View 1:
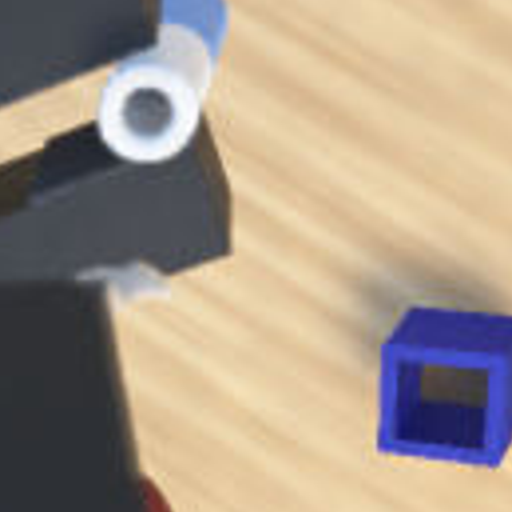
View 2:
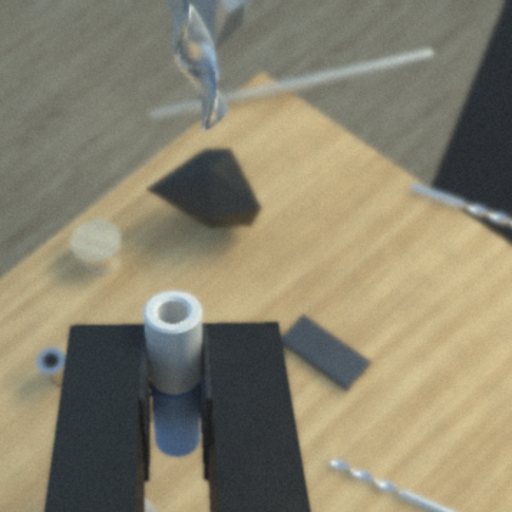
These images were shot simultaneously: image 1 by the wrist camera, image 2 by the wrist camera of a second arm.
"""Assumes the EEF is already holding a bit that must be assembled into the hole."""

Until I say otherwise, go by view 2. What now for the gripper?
Tilt the bit's rear end 15° to the right and 16° further from the camera, pivoting on its leading end. Move the bit 5.5 mm to the left and 2.1 mm nearer to the camera. Then slide it straight in.
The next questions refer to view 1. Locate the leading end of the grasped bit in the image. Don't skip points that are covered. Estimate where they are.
[149, 280]
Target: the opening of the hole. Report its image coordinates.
[145, 113]
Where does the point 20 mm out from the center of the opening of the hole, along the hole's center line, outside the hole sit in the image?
[115, 185]
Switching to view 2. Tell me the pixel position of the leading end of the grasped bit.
[214, 117]
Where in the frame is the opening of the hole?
[172, 309]
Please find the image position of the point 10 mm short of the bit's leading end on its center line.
[191, 43]
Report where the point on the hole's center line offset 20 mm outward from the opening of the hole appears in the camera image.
[168, 194]
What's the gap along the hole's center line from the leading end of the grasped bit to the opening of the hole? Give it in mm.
28.7 mm
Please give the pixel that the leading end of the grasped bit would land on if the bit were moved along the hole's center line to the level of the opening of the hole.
[209, 299]
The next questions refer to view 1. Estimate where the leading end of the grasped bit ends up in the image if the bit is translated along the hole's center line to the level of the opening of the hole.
[188, 164]
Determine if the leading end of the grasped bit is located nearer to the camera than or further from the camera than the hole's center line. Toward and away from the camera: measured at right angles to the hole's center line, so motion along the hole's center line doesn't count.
Further
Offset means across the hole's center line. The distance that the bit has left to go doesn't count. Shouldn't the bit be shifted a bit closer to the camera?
Yes
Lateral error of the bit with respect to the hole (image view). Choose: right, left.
Right
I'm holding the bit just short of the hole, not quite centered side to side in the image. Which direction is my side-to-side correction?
Leftward.
